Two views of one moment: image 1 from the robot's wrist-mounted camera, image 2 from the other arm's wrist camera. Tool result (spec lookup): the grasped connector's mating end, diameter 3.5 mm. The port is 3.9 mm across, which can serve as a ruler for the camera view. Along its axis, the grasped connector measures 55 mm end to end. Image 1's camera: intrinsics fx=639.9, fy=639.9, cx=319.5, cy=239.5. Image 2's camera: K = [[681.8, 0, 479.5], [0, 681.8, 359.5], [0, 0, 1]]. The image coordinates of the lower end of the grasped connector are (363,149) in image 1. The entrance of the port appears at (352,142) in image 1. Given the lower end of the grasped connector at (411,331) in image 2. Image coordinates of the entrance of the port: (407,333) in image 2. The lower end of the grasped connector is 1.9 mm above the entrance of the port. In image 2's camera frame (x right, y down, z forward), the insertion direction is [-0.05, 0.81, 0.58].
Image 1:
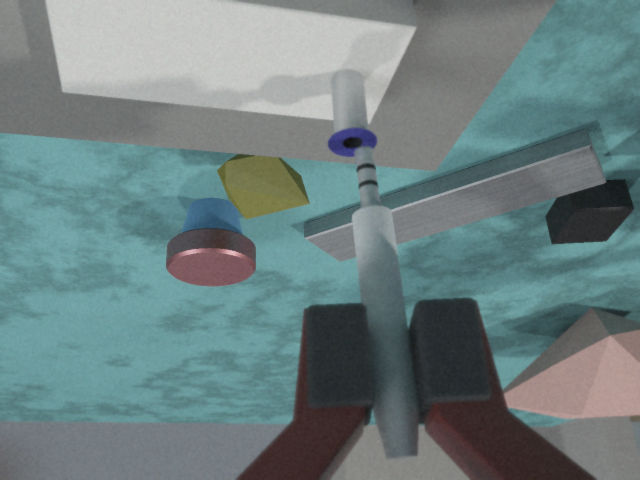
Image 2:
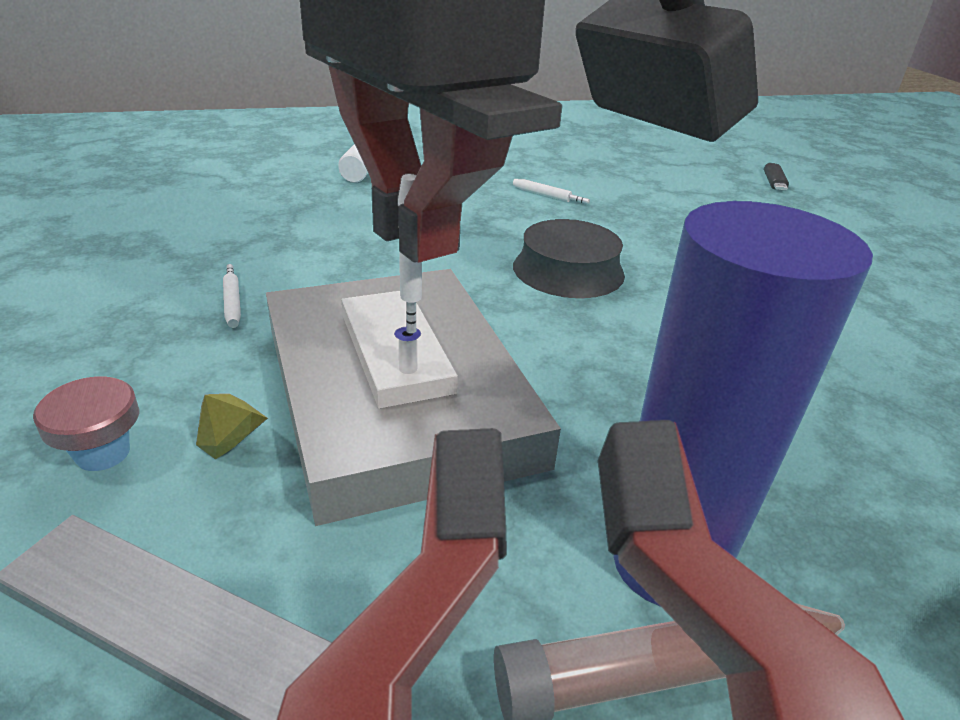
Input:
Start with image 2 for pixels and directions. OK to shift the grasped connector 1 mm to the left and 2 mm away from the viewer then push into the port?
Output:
Yes. It's already straight, so go ahead.
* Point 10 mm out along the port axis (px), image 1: (356,188)
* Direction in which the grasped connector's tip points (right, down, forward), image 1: [-0.07, -0.90, 0.43]
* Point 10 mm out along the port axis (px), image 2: (407,308)
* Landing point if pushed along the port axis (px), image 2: (411,336)
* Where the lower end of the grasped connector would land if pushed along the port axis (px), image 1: (362,140)
